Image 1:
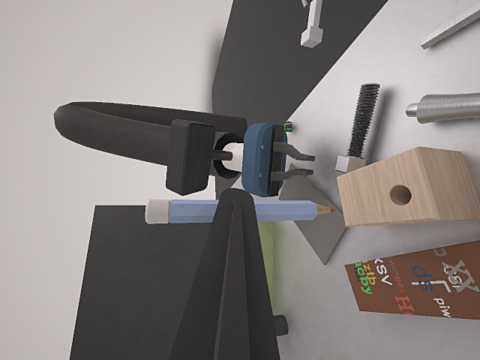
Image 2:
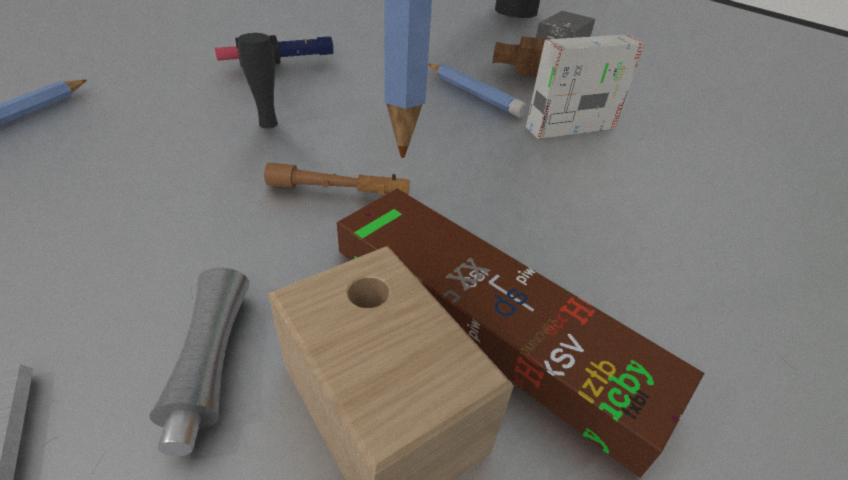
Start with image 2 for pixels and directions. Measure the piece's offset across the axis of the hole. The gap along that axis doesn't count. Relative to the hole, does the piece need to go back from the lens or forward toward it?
Forward toward the lens, 0.9 mm.
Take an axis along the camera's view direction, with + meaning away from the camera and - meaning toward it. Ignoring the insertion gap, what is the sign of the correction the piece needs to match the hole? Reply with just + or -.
-
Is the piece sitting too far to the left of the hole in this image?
No
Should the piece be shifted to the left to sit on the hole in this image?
Yes
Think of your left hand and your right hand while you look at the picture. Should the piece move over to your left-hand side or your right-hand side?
It should move over to the left-hand side.
